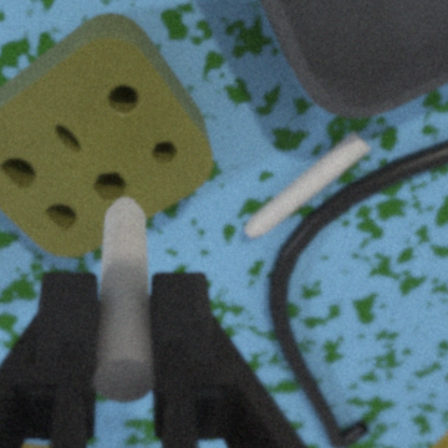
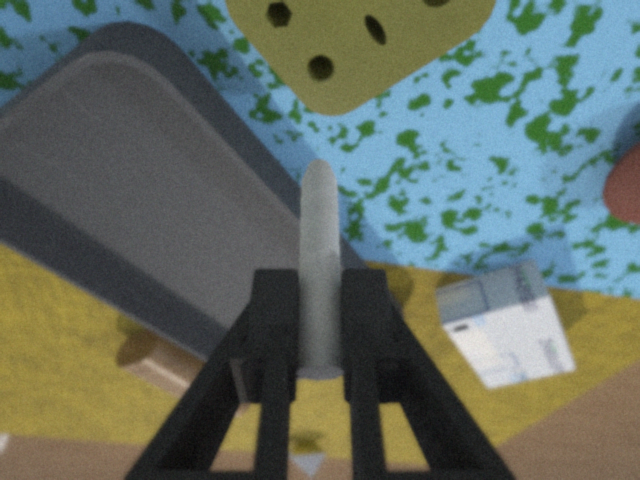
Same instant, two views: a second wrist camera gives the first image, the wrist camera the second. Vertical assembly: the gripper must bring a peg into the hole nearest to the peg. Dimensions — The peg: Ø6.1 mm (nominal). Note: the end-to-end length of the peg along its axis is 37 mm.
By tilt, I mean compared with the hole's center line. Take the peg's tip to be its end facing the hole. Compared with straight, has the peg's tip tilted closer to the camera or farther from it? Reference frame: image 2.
Closer to the camera.
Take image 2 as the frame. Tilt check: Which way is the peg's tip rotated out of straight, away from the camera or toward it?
The tip is rotated 7° toward the camera.
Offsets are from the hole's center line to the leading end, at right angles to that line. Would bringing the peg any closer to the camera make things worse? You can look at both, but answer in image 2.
Yes
